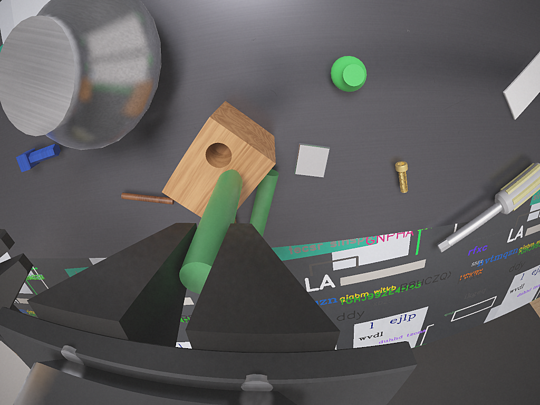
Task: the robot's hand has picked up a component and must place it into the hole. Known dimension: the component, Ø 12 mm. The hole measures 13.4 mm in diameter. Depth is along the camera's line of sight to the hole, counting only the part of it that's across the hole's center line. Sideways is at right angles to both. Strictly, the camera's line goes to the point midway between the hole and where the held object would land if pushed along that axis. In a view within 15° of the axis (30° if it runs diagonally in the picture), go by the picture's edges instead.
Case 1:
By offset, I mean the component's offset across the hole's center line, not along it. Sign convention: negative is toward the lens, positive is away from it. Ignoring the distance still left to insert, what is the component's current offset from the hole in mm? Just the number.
7.5
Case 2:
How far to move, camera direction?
7.5 mm toward the camera.
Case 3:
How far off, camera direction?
7.5 mm too far from the camera.
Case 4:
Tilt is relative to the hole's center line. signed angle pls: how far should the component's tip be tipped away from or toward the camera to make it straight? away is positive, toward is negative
-3°
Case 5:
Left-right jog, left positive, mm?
10.3 mm
